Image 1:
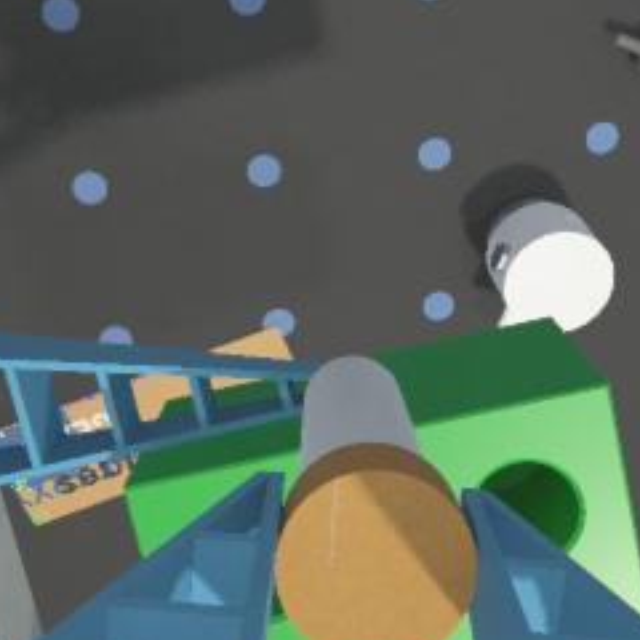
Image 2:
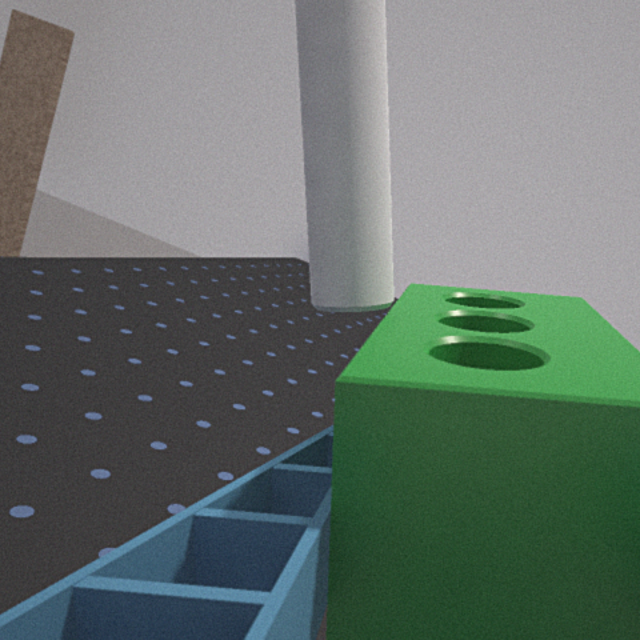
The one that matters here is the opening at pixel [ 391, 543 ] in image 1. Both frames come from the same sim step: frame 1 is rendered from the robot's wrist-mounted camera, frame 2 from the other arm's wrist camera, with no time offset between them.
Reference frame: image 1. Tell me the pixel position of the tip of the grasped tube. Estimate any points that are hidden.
(352,402)

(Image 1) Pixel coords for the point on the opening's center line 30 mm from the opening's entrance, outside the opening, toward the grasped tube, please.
(401,637)

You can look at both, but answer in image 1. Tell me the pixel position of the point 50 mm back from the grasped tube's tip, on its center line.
(365,492)

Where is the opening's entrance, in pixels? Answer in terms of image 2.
(484,320)

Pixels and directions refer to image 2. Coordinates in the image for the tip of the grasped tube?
(353,306)

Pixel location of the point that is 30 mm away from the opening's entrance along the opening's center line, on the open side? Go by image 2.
(499,149)

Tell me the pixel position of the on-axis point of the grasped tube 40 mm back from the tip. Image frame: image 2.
(343,71)

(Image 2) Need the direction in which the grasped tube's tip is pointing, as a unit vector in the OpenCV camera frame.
[0.01, 0.99, 0.17]

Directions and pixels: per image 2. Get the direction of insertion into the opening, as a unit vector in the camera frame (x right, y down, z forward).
[-0.08, 0.97, 0.21]

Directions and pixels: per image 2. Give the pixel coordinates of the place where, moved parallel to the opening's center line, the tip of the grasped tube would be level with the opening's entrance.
(353,310)

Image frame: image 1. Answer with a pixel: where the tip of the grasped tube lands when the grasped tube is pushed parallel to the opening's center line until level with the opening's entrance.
(352,401)

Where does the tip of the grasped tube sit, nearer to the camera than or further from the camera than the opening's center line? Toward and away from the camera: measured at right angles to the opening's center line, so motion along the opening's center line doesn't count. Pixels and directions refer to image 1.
nearer

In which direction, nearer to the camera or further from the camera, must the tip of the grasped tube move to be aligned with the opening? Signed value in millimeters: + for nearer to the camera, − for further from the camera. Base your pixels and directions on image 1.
-23

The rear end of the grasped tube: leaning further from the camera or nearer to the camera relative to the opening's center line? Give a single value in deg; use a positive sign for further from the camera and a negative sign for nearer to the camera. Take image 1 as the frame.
-5

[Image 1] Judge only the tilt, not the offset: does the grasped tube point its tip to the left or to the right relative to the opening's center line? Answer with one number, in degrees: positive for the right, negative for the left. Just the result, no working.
-1

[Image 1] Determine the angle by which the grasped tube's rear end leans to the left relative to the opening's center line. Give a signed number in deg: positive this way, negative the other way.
-1
